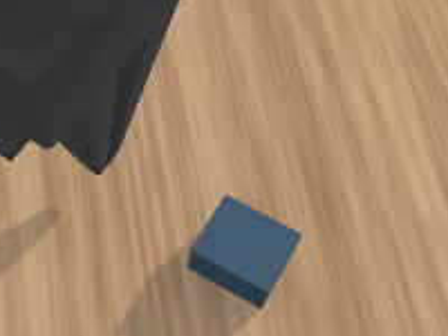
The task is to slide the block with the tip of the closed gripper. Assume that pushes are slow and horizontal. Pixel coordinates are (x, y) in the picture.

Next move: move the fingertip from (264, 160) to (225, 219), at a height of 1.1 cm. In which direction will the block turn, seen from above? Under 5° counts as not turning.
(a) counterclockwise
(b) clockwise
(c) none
a
